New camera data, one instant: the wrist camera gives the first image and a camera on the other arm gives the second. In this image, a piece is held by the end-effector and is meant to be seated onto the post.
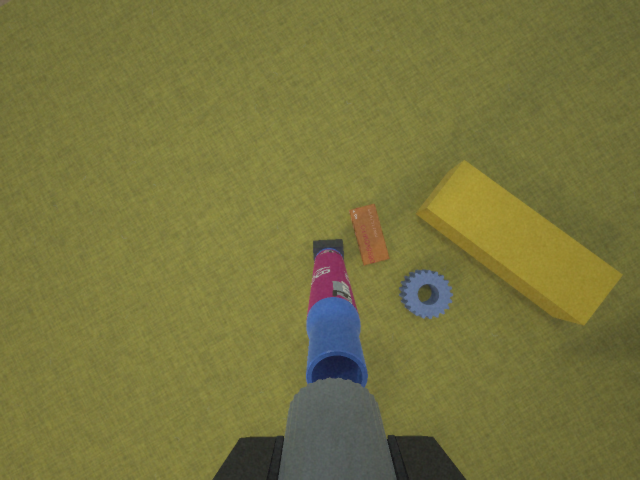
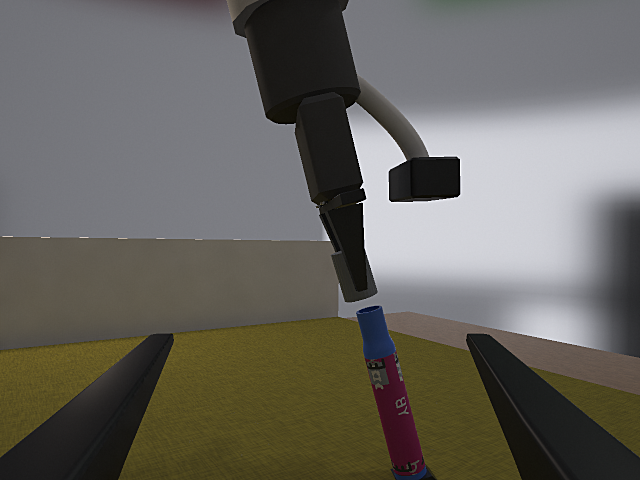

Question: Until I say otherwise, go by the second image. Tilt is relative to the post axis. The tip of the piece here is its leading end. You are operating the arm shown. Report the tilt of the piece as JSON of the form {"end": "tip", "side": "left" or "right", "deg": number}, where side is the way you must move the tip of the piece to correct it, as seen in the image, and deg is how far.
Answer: {"end": "tip", "side": "left", "deg": 2}
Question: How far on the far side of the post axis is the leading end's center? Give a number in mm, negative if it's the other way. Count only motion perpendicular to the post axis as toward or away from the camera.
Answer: 0.9
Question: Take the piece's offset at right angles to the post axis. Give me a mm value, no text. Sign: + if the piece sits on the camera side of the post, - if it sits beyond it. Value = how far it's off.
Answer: -0.9
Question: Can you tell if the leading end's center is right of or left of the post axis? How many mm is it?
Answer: Left, 2.6 mm
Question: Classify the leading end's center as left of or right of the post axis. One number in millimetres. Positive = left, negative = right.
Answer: 2.6
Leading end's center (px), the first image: (333, 414)
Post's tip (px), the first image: (336, 377)
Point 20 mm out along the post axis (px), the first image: (342, 457)
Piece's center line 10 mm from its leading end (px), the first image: (336, 462)
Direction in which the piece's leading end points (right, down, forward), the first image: [0.02, -0.27, 0.96]
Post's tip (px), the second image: (368, 309)
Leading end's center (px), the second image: (361, 296)
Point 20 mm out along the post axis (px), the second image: (361, 278)
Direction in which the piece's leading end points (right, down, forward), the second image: [0.29, 0.96, 0.04]
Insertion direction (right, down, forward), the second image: [0.25, 0.97, 0.04]
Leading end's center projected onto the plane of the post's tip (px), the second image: (364, 310)
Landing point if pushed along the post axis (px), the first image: (332, 385)
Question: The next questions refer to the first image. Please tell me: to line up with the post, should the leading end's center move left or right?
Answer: Right
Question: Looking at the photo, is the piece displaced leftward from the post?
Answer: Yes
